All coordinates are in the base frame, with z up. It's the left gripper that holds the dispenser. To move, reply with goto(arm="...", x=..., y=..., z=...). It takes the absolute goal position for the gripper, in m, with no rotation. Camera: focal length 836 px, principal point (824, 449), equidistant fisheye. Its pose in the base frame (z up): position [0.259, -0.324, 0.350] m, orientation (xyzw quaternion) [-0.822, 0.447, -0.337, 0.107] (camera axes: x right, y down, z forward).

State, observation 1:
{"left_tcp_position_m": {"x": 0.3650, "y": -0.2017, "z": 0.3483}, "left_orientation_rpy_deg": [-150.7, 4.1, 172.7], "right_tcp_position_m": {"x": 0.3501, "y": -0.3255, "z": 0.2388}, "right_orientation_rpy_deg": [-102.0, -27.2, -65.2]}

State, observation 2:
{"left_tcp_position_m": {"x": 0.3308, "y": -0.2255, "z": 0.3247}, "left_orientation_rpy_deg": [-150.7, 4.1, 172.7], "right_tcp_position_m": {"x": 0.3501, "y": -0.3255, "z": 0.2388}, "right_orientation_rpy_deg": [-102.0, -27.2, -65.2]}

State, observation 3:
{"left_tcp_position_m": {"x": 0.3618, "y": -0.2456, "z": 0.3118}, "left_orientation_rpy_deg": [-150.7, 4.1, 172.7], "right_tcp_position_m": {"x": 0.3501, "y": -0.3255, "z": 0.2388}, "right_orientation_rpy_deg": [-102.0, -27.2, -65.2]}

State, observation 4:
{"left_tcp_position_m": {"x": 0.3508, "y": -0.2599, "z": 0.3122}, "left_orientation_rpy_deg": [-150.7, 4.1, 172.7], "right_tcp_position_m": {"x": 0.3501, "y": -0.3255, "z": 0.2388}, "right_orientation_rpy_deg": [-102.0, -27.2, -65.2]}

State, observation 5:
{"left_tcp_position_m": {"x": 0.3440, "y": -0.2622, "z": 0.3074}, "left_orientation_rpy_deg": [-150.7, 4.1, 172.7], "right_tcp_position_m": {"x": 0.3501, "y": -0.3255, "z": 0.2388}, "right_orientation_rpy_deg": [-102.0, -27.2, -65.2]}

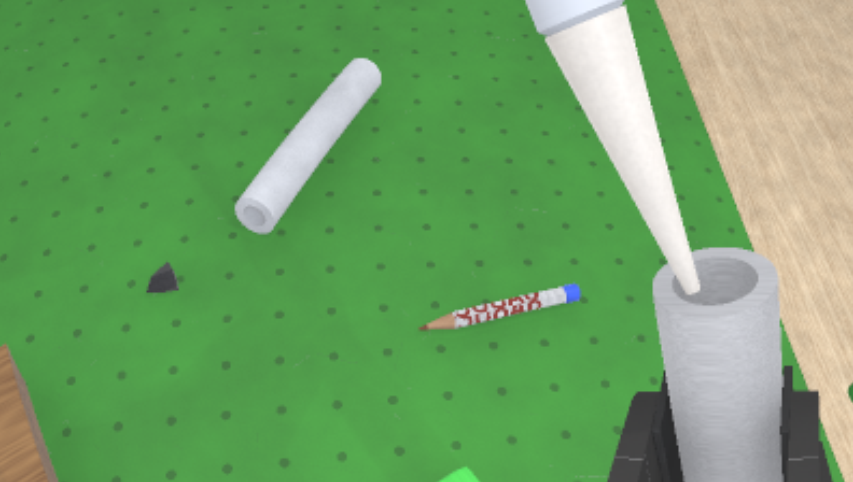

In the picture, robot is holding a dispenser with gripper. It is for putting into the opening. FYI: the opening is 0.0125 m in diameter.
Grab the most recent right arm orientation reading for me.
[-102.0, -27.2, -65.2]
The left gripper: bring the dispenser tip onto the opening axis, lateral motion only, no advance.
goto(arm="left", x=0.3490, y=-0.2627, z=0.3077)
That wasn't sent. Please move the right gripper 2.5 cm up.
goto(arm="right", x=0.3501, y=-0.3255, z=0.2638)
